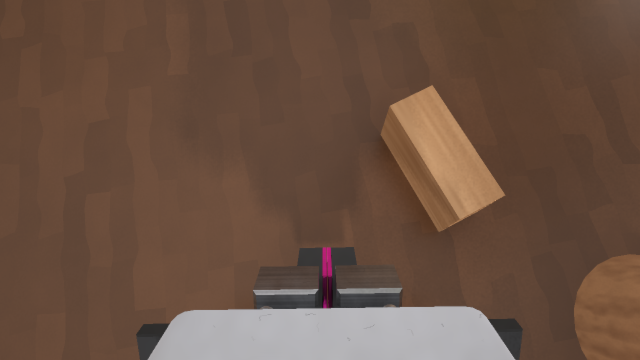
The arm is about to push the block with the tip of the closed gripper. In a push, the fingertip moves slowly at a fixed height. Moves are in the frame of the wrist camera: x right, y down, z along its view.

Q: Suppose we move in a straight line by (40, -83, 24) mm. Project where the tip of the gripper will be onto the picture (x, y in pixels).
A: (415, 74)

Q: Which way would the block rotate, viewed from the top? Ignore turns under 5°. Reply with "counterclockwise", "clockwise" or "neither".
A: clockwise
